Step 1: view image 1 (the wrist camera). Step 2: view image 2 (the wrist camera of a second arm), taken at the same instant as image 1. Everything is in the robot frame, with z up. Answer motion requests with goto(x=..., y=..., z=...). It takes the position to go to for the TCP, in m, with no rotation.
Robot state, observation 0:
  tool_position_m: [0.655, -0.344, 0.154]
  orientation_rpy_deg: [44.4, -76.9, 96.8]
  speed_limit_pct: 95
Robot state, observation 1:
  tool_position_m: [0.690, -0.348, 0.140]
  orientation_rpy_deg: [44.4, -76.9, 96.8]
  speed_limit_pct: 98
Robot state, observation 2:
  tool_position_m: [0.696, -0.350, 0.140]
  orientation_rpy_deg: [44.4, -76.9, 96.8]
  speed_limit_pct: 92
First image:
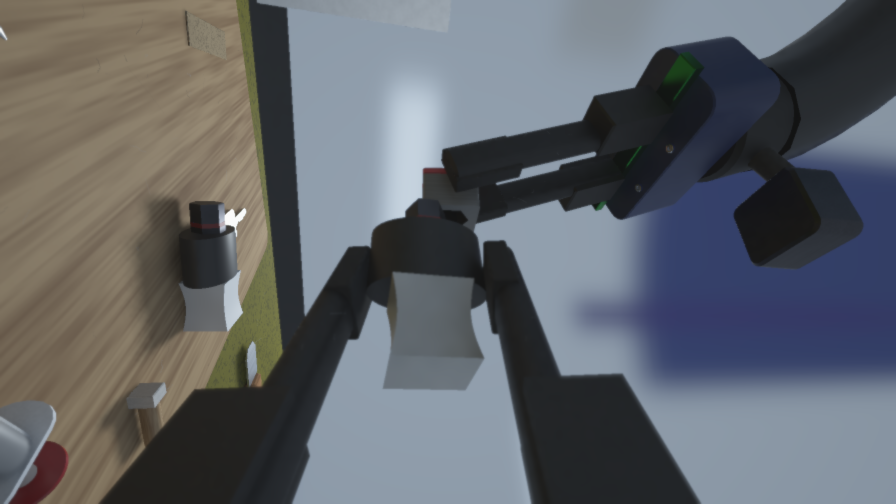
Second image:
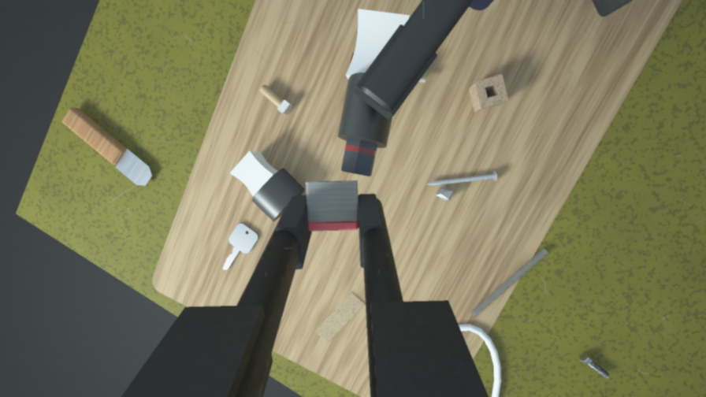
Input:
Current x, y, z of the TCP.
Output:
[0.696, -0.350, 0.140]
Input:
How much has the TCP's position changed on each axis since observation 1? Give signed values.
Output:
[0.006, -0.002, 0.000]
